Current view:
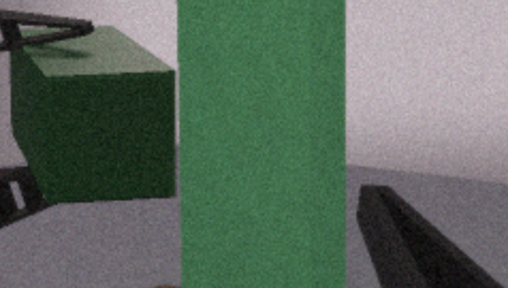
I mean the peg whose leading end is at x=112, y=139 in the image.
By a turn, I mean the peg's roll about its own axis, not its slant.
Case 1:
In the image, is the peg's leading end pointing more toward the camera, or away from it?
toward

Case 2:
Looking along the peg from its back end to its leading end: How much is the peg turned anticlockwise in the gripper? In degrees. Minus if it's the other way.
17
